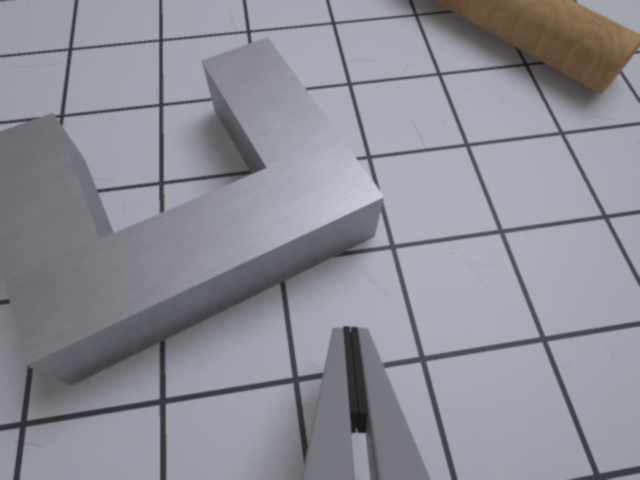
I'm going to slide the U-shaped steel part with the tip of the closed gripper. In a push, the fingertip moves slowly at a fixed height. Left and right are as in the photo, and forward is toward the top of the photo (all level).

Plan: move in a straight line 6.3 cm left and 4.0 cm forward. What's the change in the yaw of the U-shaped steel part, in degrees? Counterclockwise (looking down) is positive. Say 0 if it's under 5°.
-18
